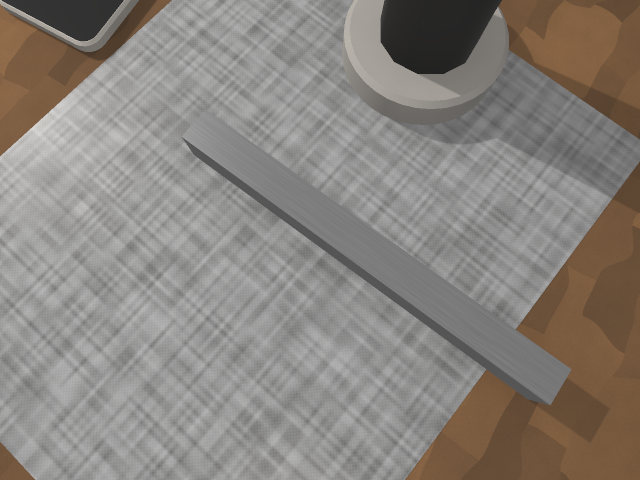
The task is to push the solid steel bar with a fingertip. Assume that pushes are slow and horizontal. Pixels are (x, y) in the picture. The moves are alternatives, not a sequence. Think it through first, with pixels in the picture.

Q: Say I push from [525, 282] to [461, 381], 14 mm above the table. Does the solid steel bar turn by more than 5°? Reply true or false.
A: Center of mass: [361, 250]
Looking along the push, its line passes 72 mm left of the center of mass.
Pushing on the left turns it clockwise.
Answer: true

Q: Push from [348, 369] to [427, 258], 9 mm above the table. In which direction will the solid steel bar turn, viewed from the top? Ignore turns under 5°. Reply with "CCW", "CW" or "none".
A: Center of mass: [361, 250]
Looking along the push, its line passes 28 mm right of the center of mass.
Pushing on the right turns it counterclockwise.
Answer: CCW

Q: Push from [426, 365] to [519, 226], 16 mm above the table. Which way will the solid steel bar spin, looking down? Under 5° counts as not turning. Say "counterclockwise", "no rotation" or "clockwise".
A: Center of mass: [361, 250]
Looking along the push, its line passes 55 mm right of the center of mass.
Pushing on the right turns it counterclockwise.
Answer: counterclockwise

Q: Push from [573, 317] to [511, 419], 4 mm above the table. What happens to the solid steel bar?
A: Center of mass: [361, 250]
Looking along the push, its line passes 103 mm left of the center of mass.
Pushing on the left turns it clockwise.
Answer: It slides, and turns clockwise by about 20° (seen from above).

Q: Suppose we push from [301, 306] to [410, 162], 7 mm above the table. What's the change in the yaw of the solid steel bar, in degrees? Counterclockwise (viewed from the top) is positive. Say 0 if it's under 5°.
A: Center of mass: [361, 250]
Looking along the push, its line passes 7 mm left of the center of mass.
Pushing on the left turns it clockwise.
Answer: -36
